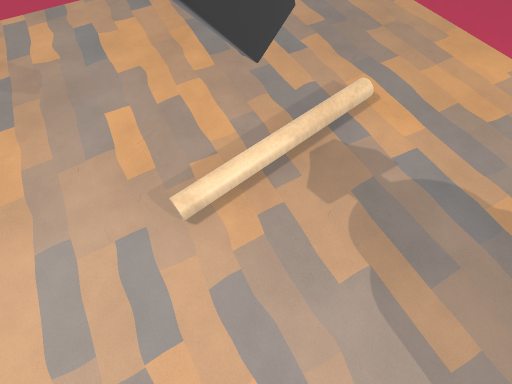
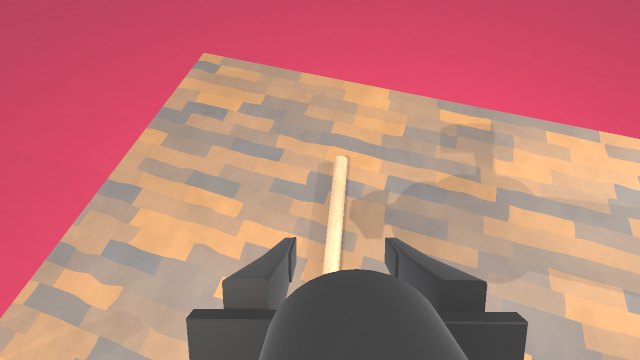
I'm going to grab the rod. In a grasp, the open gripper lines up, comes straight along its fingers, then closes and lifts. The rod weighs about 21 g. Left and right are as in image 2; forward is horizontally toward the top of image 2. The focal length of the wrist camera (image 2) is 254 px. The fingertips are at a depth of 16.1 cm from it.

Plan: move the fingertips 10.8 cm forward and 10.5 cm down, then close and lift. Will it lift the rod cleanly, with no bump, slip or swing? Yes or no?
Yes

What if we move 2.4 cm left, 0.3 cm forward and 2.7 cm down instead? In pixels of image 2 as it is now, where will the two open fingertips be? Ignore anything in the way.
[267, 253] and [343, 253]

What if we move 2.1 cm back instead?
[295, 285] and [388, 286]
